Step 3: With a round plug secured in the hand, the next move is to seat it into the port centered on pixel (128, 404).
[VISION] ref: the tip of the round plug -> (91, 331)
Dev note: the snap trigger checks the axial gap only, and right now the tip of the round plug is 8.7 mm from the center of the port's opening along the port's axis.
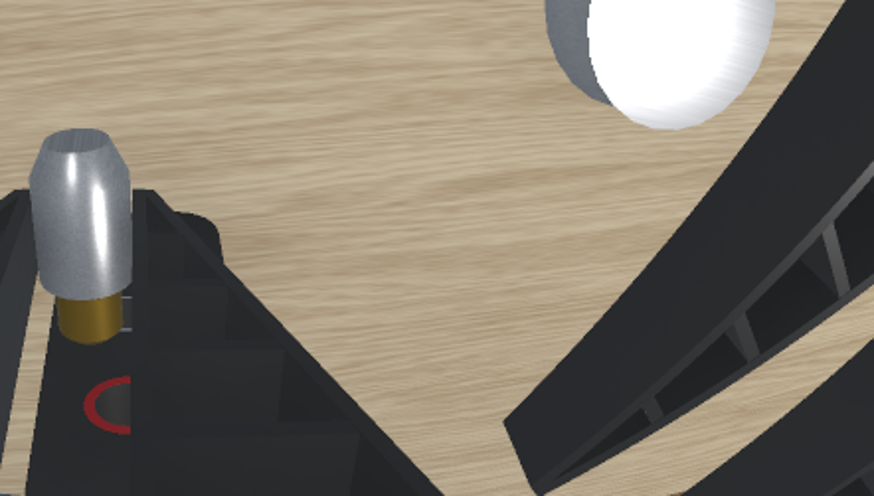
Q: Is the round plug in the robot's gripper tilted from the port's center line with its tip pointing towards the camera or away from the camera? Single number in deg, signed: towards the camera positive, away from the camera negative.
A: 0
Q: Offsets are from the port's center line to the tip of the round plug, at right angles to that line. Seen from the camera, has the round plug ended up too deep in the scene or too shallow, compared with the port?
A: Too deep
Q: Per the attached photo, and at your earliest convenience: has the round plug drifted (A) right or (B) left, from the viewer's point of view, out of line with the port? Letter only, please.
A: B
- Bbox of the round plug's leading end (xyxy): [69, 319, 113, 344]
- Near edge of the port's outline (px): (130, 426)
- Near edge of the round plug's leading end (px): (91, 344)
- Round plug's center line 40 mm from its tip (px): (77, 155)
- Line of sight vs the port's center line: 50 degrees
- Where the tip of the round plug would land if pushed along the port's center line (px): (93, 364)
